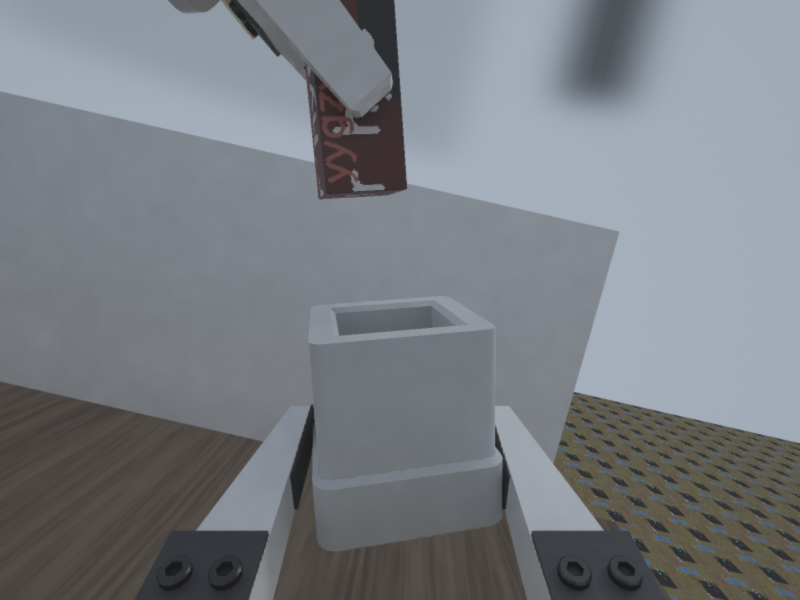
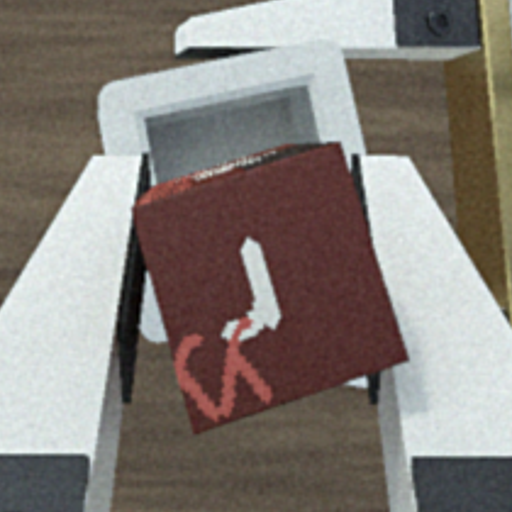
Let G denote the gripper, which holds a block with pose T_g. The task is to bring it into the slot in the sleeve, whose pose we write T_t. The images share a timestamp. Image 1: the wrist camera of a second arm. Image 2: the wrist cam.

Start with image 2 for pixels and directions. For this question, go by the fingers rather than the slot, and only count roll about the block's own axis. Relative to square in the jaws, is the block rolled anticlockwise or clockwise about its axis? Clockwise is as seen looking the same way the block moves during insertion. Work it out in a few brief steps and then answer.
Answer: Across its leading end, its midline runs from (168, 257) to (305, 213)
Square in the fingers, that would run from (165, 235) to (308, 235)
So it's rolled about 17° anticlockwise
Final answer: anticlockwise
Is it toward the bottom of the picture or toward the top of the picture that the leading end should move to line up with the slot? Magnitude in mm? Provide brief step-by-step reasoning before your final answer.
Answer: Leading end at (237, 235), slot at (244, 184)
Gap along the axis ≈ 27.4 mm
Pushed straight in, it lands at (224, 227)
Its miss has a component of 42.7 px toward the bottom of the picture
Scale that way ≈ 7.1 px/mm
Offset = 42.7 / 7.1 = 6.0 mm
Final answer: 6.0 mm up
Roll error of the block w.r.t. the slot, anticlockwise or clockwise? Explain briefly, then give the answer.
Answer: Across its leading end, its midline runs from (168, 257) to (305, 213)
Matched to the slot, that would run from (167, 251) to (306, 219)
So it's rolled about 5° anticlockwise
Final answer: anticlockwise
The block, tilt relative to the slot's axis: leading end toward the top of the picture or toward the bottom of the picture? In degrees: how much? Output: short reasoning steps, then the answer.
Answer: Leading end at (237, 235)
30 mm back along its center line: (253, 259)
If it were straight, that would be at (260, 248)
The difference has a component of 11.1 px toward the bottom of the picture
At about 11.13 px/mm, that's 11.1 / 11.13 = 1.0 mm
Its tail end leans asin(1.0 / 30) = 2° that way, so its leading end points toward the top of the picture
Final answer: 2 degrees up
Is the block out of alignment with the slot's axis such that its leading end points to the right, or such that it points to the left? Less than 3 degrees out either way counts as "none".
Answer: none
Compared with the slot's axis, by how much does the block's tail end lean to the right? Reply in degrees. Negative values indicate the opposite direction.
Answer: -1
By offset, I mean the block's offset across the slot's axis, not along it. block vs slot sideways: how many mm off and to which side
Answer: 3.0 mm, left
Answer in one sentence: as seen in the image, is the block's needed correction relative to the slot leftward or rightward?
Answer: Its needed correction is rightward.
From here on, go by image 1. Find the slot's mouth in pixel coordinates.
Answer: (391, 315)
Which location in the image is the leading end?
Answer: (360, 194)
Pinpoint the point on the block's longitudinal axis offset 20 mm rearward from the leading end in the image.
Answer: (352, 100)
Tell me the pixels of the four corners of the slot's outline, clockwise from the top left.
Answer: (334, 308), (431, 301), (460, 323), (339, 334)
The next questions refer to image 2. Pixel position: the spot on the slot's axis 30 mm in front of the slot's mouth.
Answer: (263, 183)
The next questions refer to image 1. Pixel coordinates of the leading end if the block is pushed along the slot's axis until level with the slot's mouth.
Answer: (366, 313)
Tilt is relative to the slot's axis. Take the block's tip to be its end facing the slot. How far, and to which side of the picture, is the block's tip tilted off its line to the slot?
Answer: 2° to the right
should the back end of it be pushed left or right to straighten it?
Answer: right
